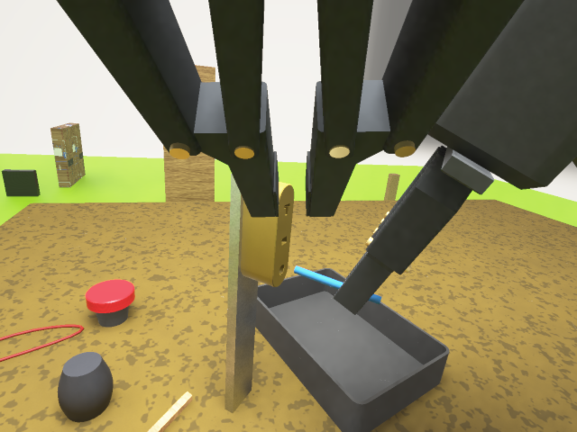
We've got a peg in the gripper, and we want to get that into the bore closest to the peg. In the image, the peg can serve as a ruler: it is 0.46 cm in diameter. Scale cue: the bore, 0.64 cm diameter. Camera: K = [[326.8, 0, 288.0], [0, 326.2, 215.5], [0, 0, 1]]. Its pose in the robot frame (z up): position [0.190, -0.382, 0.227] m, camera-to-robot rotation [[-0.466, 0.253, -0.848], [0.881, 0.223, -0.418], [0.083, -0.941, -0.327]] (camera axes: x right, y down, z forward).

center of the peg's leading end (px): (295, 269)
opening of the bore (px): (281, 269)
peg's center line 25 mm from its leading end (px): (333, 283)
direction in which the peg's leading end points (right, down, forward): [-0.89, -0.27, 0.37]
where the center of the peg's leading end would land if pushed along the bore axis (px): (282, 265)
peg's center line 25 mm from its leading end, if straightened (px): (333, 281)
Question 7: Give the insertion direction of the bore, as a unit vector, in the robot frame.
[0.00, -1.00, 0.00]
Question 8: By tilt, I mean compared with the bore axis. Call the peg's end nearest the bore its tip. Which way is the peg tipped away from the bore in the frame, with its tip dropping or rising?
rising
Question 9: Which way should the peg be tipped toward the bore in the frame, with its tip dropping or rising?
dropping
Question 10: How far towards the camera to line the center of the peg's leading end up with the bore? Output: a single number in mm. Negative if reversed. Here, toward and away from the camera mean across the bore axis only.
-2
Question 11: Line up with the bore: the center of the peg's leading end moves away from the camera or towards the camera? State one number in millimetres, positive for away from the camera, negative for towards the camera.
2
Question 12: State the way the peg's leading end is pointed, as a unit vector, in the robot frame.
[0.03, -1.00, 0.06]
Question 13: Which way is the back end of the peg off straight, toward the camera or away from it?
Away from the camera, by 3.3°.
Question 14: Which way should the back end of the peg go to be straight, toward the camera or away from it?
Toward the camera, by 3.3°.
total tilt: 3.8 deg
